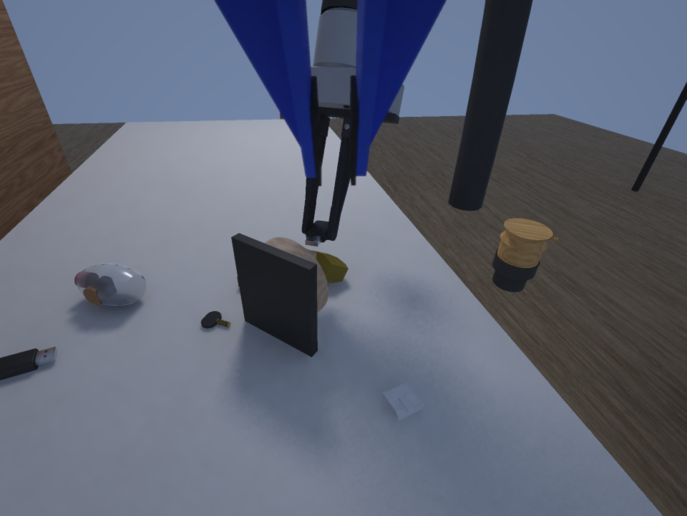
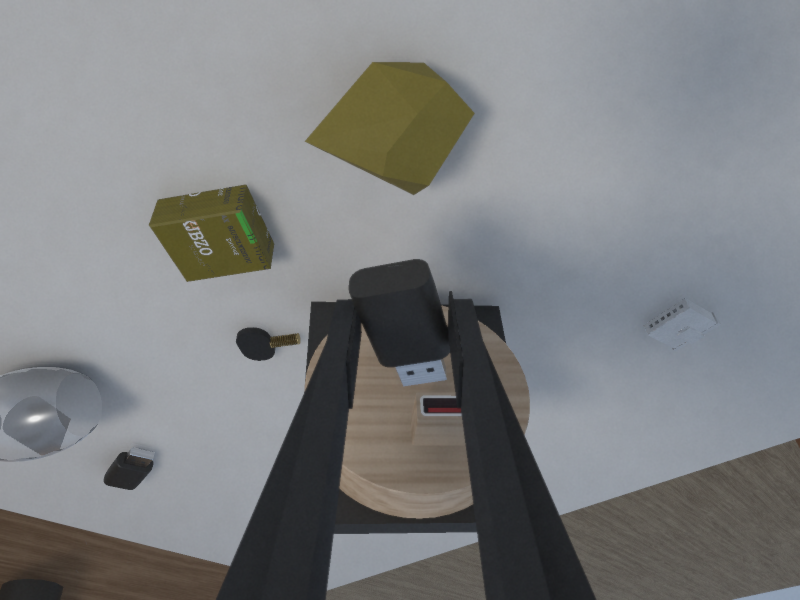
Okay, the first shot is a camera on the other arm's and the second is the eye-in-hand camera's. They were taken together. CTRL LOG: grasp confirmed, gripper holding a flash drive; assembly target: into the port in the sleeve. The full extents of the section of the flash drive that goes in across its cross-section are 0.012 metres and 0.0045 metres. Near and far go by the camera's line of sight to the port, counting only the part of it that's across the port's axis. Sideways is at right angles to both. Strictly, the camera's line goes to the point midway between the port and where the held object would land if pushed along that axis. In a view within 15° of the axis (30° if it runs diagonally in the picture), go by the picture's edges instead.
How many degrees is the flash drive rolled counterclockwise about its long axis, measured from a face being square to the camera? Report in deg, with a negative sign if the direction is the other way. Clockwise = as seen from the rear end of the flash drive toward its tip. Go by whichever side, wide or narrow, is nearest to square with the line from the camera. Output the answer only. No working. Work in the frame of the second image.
-14.2

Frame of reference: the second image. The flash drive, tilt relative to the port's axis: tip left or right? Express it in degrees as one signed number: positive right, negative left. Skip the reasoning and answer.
18.2

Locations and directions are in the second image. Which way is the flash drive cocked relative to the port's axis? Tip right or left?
right

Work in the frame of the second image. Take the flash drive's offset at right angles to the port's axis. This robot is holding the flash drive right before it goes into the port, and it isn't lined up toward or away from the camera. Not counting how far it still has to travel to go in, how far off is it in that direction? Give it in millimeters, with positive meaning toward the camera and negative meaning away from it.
+2 mm
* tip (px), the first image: [311, 243]
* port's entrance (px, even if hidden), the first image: [308, 253]
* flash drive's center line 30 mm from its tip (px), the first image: [321, 229]
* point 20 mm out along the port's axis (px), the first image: [321, 243]
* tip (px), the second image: [424, 376]
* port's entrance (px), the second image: [445, 405]
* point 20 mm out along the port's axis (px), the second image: [455, 366]
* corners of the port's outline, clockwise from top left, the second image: [422, 397], [465, 398], [467, 413], [423, 413]
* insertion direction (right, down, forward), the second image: [-0.09, 0.65, 0.75]
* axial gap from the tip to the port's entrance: 15 mm
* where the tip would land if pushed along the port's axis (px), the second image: [418, 405]
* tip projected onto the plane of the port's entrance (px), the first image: [301, 251]

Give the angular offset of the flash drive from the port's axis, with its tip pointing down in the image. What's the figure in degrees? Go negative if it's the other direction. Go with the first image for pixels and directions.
11.5

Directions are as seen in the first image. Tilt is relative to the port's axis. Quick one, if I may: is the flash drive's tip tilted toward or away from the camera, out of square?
Toward
